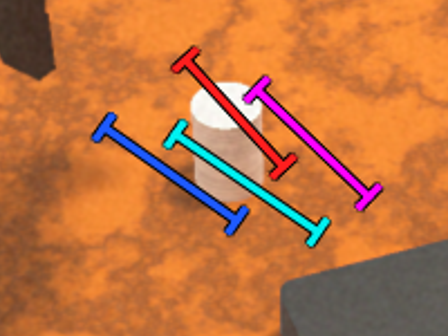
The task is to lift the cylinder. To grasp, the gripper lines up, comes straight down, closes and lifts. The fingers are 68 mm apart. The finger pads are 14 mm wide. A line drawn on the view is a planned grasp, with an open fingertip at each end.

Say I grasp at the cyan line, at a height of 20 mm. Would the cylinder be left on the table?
Yes.
